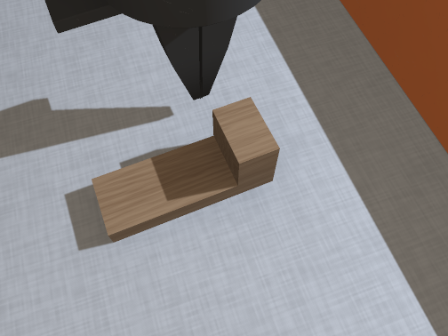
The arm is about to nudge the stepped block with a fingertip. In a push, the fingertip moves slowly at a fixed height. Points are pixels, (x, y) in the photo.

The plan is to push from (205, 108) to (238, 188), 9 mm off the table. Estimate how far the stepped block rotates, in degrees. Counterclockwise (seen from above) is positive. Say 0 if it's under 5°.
-40
